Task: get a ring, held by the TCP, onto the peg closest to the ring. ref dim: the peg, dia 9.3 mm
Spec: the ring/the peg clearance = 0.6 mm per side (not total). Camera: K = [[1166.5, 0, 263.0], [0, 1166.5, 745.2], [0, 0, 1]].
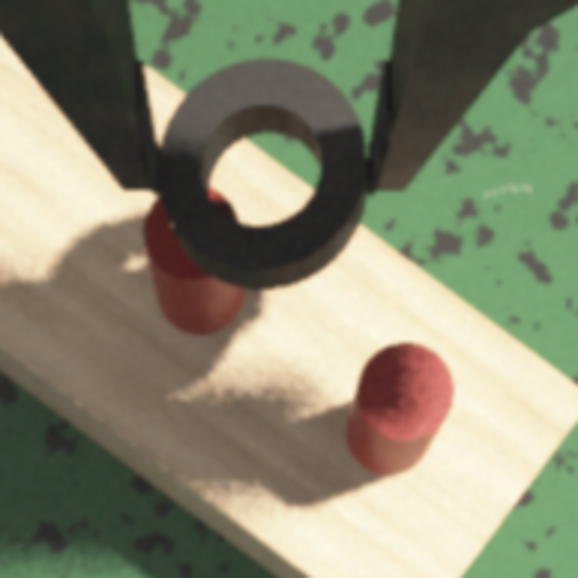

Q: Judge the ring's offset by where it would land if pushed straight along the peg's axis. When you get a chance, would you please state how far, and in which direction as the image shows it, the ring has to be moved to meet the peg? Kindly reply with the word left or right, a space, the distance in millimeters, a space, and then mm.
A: left 7.2 mm

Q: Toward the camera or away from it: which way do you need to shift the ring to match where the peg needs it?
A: Toward

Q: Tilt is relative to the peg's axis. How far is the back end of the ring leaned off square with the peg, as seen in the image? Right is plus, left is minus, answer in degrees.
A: -6°

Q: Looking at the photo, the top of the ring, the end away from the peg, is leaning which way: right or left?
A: left

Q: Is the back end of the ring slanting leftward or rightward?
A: It slants leftward.
